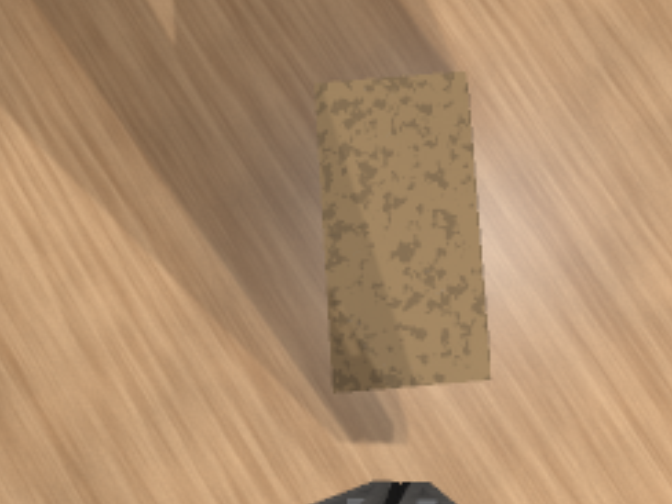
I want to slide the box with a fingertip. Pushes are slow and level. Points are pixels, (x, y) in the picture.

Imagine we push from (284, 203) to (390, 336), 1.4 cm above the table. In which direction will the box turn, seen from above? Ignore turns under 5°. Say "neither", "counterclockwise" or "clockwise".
counterclockwise
